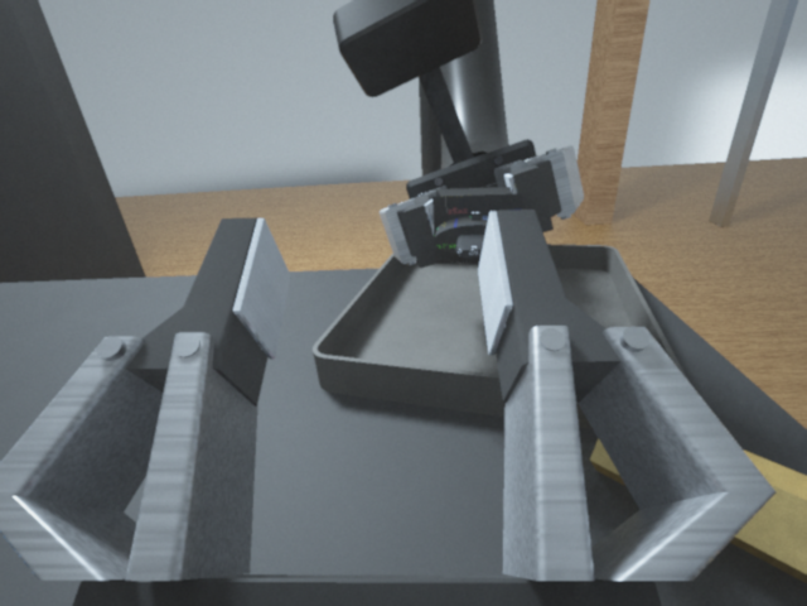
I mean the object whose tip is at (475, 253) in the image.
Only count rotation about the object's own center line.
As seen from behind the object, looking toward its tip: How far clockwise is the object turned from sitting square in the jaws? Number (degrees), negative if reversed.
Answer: -16
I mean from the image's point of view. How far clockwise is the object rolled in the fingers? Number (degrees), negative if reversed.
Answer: 16
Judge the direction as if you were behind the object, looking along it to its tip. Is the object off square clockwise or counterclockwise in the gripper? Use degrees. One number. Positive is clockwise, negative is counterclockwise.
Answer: -16
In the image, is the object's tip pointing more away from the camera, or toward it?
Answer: toward
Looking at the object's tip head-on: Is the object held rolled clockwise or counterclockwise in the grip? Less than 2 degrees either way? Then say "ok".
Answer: clockwise
